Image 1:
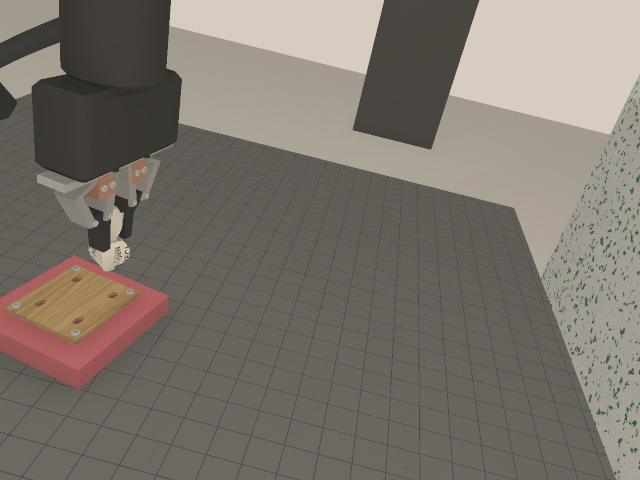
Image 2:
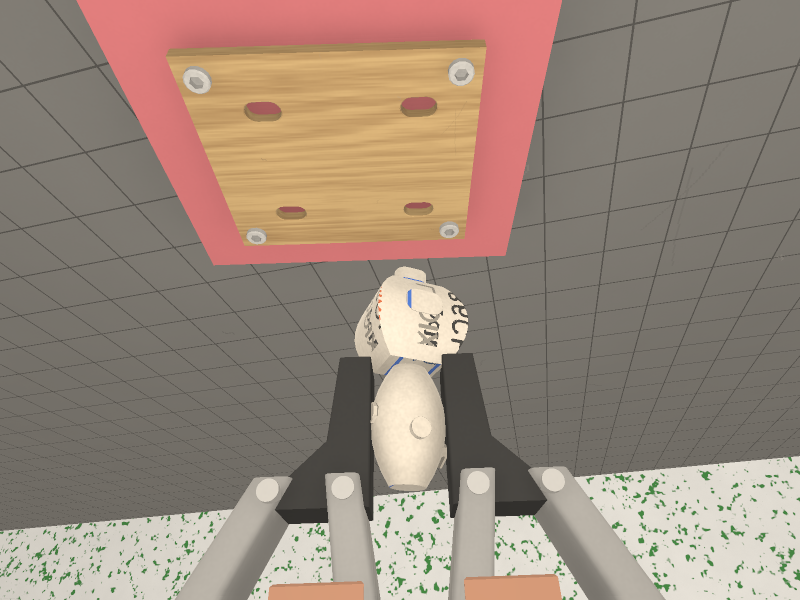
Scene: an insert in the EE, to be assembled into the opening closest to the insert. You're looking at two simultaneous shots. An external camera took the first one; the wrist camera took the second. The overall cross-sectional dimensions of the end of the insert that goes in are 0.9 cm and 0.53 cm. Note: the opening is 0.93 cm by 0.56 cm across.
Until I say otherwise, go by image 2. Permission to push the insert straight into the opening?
Not yet. Swing the insert's back end 3° to the right and 3° toward the viewer, pivoting on its leading end. Twist it 22° anticlockwise, as seen from its back end. Shift the insert 3 mm to the right and 2 mm away from the viewer. Then slide it straight in.

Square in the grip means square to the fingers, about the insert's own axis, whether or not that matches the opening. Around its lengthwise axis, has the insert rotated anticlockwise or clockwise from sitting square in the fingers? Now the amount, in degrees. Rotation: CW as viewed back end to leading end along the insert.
Clockwise, 22°
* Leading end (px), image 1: (108, 268)
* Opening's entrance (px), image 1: (113, 294)
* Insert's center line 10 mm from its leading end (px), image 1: (109, 258)
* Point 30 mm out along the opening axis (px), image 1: (113, 264)
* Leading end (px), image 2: (410, 273)
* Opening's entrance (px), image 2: (418, 209)
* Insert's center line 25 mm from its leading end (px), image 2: (409, 354)
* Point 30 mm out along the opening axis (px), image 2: (423, 286)
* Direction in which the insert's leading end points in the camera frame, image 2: [0.01, -0.85, 0.53]
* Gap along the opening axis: 27 mm
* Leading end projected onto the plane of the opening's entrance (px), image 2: (407, 204)
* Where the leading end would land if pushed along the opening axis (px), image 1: (108, 295)

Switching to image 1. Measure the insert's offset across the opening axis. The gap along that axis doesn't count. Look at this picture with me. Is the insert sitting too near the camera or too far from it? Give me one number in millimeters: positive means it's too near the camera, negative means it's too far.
+1 mm

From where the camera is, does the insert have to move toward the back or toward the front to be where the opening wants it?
back
